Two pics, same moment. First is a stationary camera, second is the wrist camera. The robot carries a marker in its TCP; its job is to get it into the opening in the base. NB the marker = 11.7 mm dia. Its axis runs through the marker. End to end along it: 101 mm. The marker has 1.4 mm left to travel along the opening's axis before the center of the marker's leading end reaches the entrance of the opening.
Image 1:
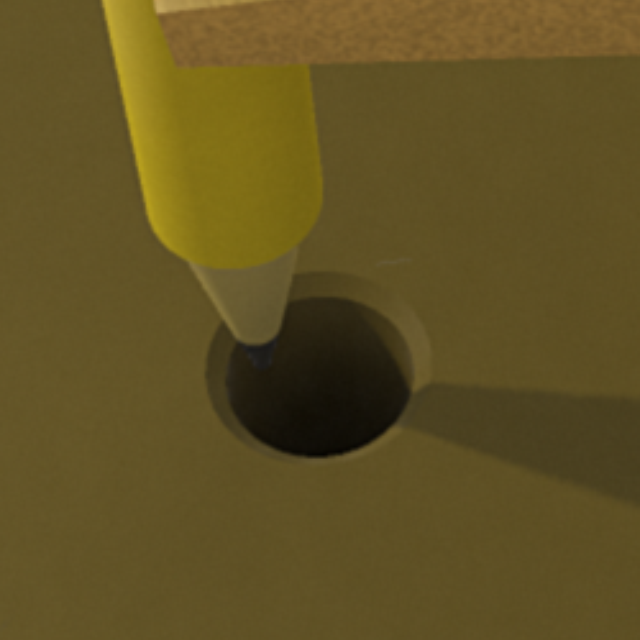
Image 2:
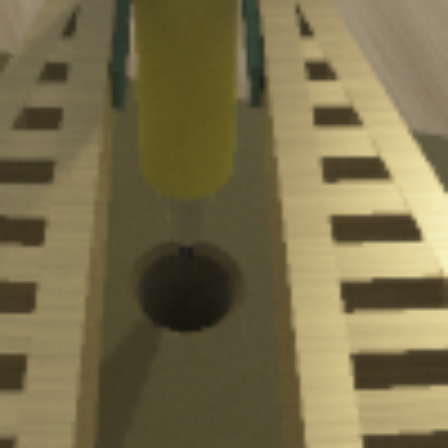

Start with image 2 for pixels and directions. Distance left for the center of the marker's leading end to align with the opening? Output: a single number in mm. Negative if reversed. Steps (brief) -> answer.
Lower end at (187, 257), opening at (185, 286)
Gap along the axis ≈ 1.4 mm
Pushed straight in, it lands at (187, 263)
Its miss has a component of 1.3 px right
Scale that way ≈ 7.1 px/mm
Offset = 1.3 / 7.1 = 0.2 mm
Answer: 0.2
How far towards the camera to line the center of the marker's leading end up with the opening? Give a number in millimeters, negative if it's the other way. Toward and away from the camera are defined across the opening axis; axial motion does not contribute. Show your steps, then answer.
Image 2: lower end at (187, 257), opening at (185, 286)
Image 1: lower end at (262, 363), opening at (318, 366)
Let g be the gap along the axis, d the offset away from image 2's camera, and s the offset to the right in image 2
s ≈ 0.2 mm
In image 2 it looks 4.1 mm out along the axis: 0.55 g + 0.84 d = 4.1
In image 1 it looks -4.0 mm across the axis (right is positive): -1.0 d - 0.04 s = -4.0
Solving: g = 1.4 mm, d = 4.0 mm
Answer: 4.0
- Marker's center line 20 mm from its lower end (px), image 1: (236, 204)
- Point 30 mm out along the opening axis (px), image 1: (285, 120)
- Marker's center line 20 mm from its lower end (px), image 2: (187, 168)
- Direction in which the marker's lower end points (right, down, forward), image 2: [0.01, 0.77, 0.64]
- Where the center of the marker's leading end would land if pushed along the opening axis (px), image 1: (264, 373)
